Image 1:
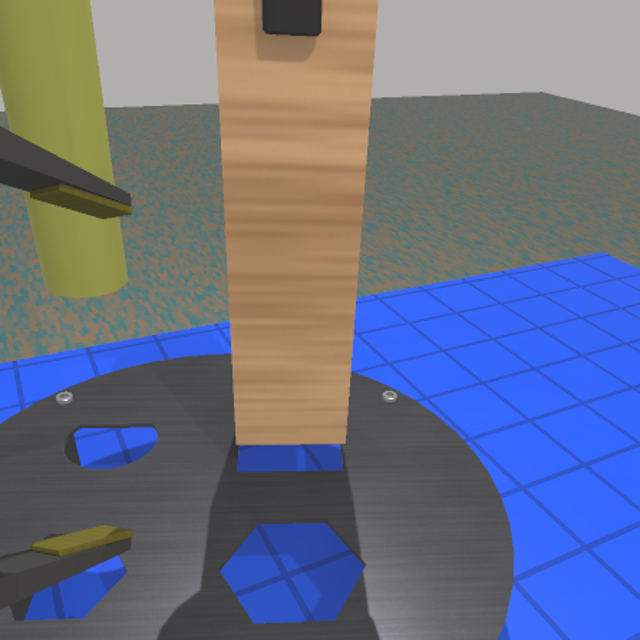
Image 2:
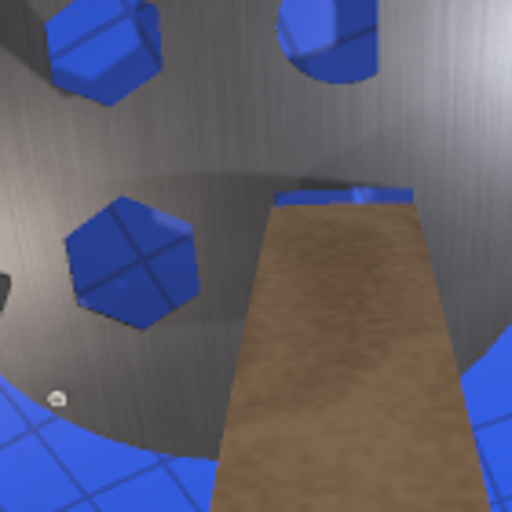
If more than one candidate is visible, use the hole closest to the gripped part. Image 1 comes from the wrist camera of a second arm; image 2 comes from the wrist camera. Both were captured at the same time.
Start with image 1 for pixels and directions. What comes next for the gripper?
It's lined up and straight, so guide it straight in.

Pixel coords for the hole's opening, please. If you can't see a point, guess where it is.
(289, 437)

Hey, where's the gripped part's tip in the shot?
(290, 414)

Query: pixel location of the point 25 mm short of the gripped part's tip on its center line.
(290, 361)

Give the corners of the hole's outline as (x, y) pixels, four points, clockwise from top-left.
(241, 408), (335, 408), (344, 470), (236, 471)

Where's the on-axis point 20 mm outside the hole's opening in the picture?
(290, 397)

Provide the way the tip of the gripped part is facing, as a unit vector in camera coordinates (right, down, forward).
[-0.05, 0.83, 0.56]

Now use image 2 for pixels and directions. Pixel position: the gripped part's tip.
(344, 265)

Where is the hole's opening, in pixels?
(345, 251)

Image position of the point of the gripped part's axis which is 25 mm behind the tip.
(345, 299)

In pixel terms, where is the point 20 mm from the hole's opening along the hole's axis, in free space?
(345, 275)

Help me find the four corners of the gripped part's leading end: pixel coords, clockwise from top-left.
(276, 208), (410, 205), (408, 321), (283, 325)

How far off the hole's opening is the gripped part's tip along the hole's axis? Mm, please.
12.0 mm

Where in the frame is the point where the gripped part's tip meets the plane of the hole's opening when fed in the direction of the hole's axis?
(344, 251)

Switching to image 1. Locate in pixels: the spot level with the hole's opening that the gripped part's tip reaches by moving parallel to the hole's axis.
(290, 438)
